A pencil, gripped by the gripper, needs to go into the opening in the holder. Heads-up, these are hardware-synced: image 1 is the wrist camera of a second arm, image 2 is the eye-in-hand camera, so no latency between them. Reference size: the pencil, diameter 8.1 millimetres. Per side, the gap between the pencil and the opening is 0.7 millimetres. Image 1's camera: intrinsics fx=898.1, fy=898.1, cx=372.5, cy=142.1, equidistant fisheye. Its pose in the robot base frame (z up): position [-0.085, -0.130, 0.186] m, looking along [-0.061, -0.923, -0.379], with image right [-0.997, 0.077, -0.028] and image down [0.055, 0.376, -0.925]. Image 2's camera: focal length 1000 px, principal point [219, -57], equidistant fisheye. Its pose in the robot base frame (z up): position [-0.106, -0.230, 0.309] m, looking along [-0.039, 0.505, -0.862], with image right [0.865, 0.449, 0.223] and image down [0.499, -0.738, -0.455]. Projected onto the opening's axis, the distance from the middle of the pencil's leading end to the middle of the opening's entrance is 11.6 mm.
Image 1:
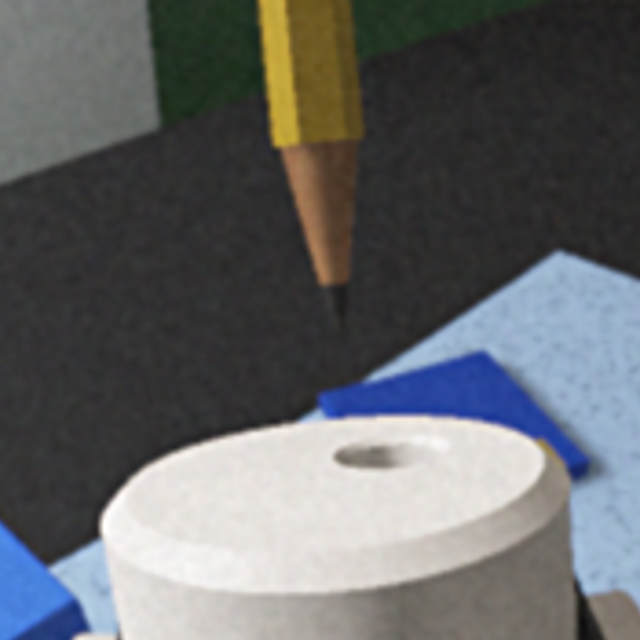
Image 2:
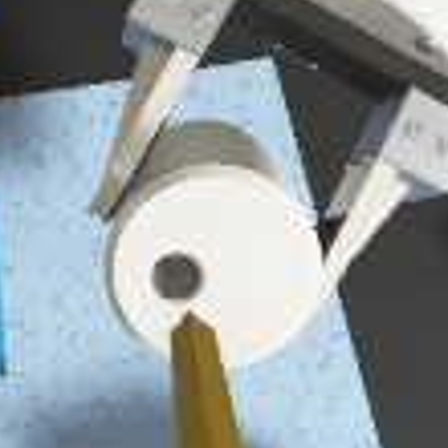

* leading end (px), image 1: [339, 327]
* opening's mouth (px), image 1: [390, 451]
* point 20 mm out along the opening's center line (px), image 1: [369, 232]
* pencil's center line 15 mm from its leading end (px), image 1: [321, 161]
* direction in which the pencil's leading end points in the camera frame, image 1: [0.11, 0.99, -0.01]
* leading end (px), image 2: [188, 312]
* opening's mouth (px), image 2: [175, 278]
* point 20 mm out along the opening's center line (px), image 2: [175, 309]
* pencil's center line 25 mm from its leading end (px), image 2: [195, 357]
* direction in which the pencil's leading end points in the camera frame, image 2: [-0.07, 0.10, 0.99]
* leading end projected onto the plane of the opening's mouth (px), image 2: [187, 294]
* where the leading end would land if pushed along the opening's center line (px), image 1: [352, 450]
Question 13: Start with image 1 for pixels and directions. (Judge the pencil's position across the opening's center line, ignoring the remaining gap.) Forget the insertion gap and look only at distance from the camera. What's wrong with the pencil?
Too far from the camera.
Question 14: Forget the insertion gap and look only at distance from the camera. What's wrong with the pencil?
Too far from the camera.
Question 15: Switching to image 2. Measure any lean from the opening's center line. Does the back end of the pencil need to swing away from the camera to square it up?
Yes
